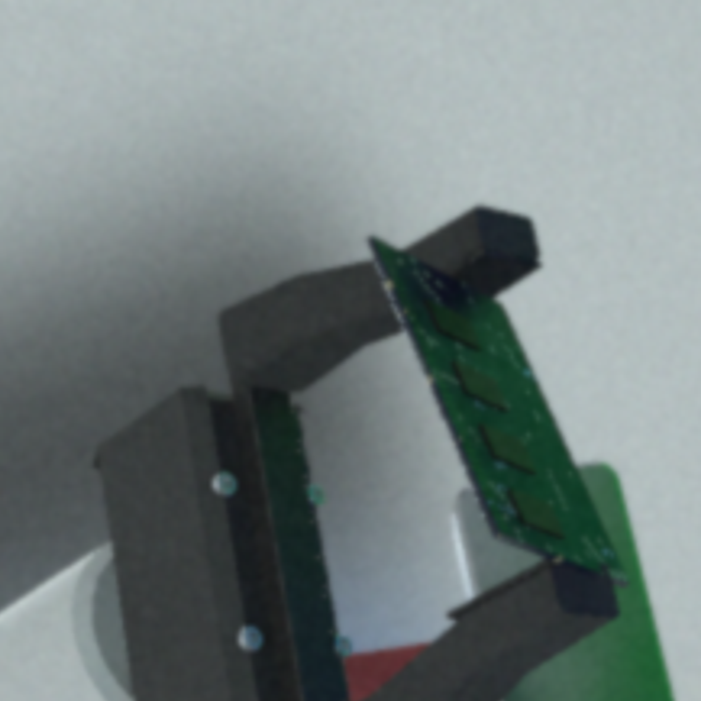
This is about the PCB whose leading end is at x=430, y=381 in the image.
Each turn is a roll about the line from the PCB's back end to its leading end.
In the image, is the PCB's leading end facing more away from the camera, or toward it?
toward
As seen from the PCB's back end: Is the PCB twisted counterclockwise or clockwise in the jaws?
clockwise
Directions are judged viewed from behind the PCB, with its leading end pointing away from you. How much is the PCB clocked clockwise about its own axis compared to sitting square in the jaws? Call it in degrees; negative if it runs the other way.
12
